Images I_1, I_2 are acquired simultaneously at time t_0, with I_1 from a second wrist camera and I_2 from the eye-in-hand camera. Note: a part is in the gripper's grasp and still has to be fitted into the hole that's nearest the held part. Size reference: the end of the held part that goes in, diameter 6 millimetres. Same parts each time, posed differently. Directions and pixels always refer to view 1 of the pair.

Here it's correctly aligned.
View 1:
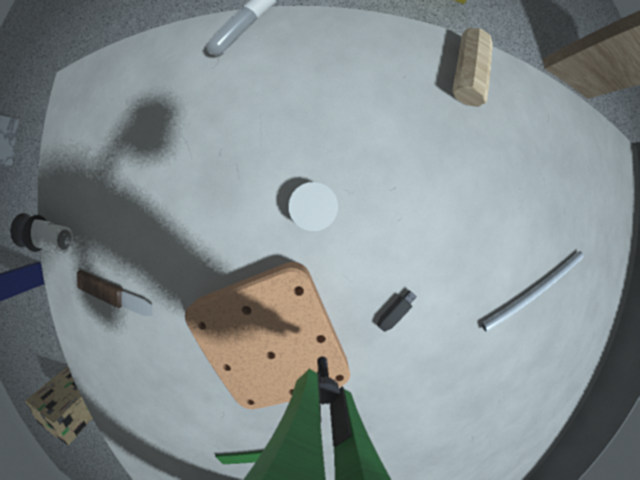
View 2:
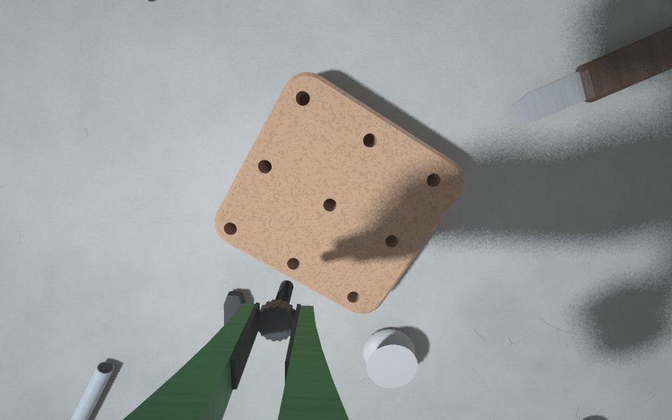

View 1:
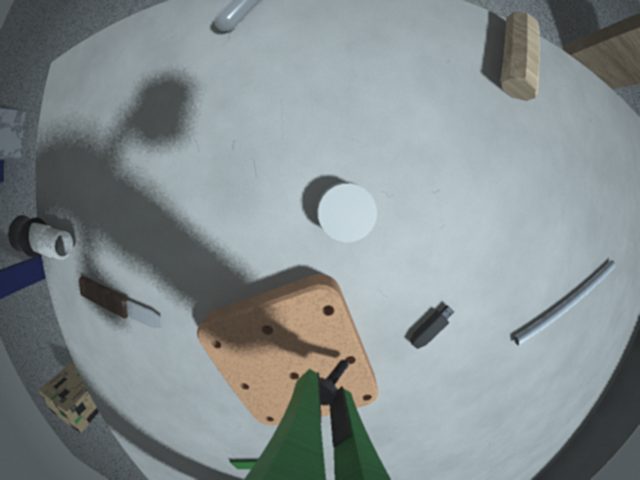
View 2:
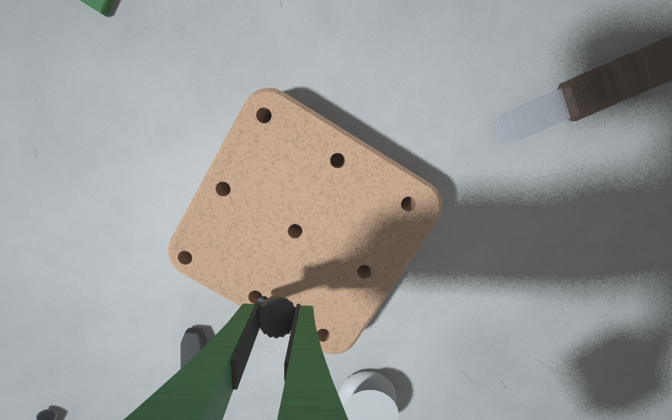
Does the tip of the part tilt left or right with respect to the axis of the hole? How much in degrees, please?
25 deg right
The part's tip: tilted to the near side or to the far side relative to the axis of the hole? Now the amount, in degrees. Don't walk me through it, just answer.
7 deg to the far side
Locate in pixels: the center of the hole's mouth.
(350, 360)

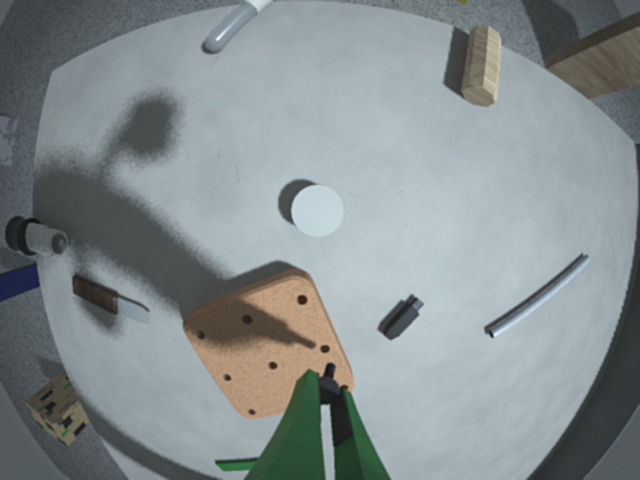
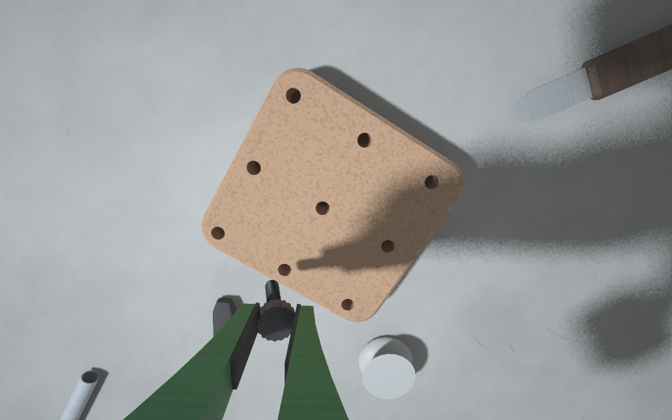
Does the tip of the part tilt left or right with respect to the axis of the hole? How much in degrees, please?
9 deg right
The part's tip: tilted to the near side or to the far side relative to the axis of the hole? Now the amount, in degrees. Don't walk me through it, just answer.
10 deg to the far side
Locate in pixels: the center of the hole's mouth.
(324, 349)

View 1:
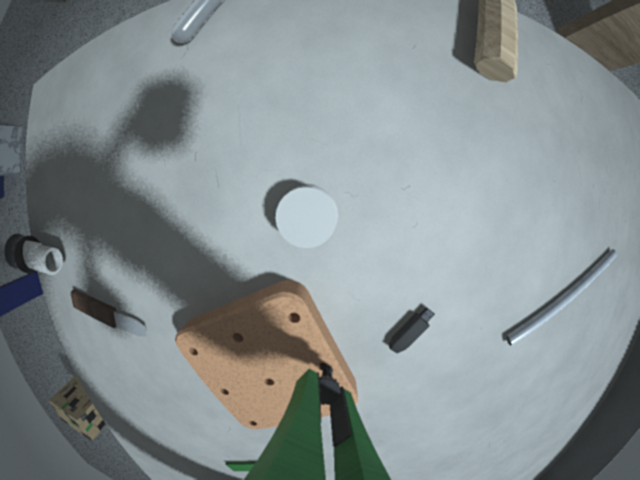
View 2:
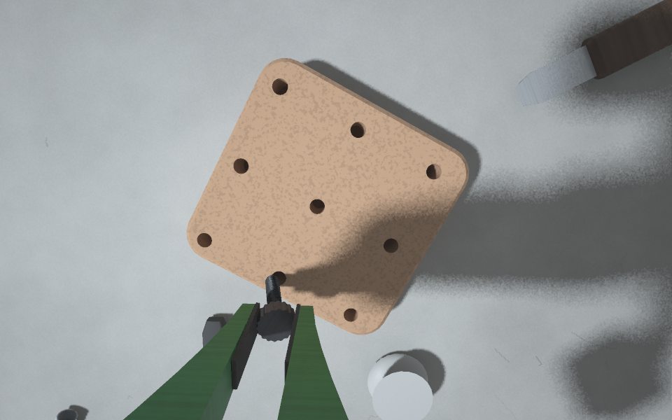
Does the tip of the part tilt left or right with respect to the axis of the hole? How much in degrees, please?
3 deg right
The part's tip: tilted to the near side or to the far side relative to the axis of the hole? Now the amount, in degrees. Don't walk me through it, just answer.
18 deg to the far side
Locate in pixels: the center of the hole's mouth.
(323, 366)
